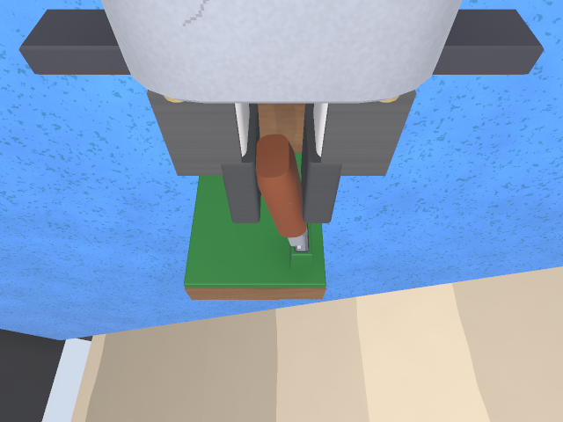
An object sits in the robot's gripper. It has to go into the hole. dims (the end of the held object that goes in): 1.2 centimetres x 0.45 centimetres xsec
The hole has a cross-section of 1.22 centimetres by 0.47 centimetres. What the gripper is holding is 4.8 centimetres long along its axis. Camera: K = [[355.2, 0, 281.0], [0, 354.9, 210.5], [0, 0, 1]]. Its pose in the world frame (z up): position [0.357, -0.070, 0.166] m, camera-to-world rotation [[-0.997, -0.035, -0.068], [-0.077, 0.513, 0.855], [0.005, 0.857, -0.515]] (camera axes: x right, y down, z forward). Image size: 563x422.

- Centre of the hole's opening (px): [301, 236]
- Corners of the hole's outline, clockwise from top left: [294, 222], [306, 222], [308, 251], [295, 251]
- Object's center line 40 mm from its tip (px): [277, 173]
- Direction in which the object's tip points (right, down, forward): [0.16, 0.44, 0.88]
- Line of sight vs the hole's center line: 27°
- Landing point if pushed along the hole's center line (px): [296, 234]
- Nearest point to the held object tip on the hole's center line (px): [301, 232]
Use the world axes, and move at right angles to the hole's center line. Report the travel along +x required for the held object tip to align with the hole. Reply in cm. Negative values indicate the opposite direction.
-0.20
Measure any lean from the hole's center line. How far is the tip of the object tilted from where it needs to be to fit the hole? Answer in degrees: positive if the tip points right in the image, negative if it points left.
+10°
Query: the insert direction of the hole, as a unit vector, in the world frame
[-0.06, 1.00, 0.00]
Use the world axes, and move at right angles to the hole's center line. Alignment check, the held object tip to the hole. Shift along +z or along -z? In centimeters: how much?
+z, 0.06 cm
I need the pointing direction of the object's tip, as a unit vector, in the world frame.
[-0.24, 0.97, -0.07]
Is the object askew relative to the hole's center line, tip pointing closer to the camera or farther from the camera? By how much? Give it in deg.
Farther, 6°
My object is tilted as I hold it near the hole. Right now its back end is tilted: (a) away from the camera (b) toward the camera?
b
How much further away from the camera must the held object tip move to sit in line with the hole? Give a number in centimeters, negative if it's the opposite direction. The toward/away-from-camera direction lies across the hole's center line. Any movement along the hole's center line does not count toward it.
-0.03
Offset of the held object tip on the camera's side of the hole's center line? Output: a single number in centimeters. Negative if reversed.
-0.03
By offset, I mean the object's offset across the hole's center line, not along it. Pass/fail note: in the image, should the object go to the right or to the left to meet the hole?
To the right
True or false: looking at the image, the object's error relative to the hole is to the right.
False
